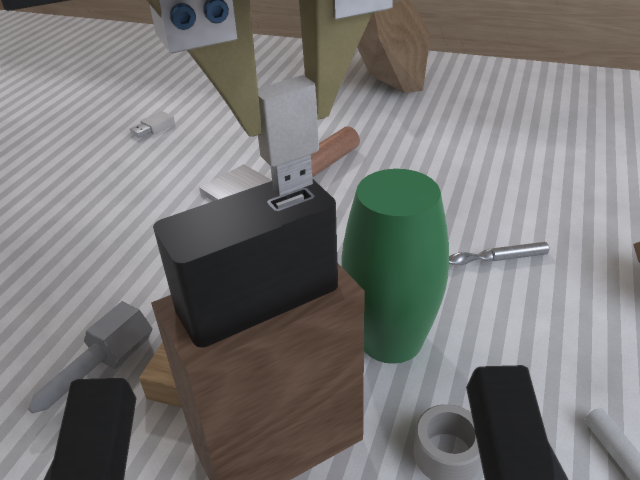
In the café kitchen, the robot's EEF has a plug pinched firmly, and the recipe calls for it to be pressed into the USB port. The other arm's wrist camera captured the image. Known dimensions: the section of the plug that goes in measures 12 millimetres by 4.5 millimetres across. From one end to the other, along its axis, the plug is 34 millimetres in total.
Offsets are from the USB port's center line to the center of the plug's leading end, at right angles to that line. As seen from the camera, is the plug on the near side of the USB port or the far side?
near
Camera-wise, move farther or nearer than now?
Farther
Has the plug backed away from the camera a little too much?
No
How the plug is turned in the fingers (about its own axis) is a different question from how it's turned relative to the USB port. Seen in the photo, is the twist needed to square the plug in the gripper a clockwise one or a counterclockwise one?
It's a clockwise twist.
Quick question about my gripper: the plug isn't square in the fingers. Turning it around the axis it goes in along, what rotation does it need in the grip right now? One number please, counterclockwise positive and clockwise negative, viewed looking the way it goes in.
-6°
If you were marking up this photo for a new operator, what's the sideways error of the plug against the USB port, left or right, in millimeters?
Right, 1.0 mm
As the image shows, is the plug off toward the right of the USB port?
Yes
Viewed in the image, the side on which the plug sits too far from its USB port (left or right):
Right
